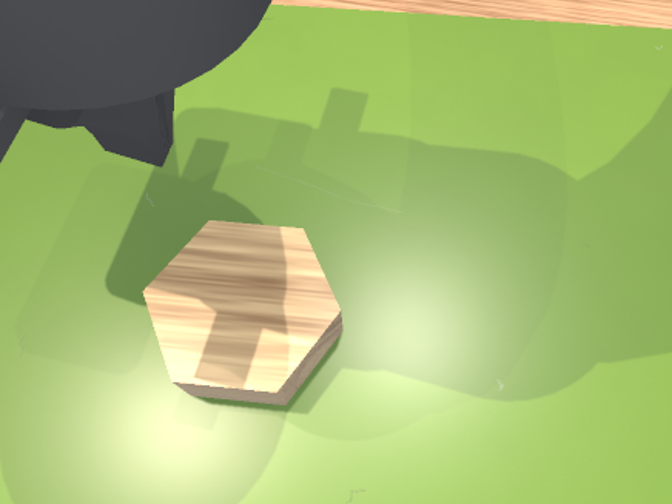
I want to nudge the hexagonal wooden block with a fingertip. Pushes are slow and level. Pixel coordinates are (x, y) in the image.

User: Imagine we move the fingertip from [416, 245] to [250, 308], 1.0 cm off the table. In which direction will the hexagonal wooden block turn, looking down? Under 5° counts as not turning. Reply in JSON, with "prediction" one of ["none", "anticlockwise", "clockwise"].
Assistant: {"prediction": "none"}
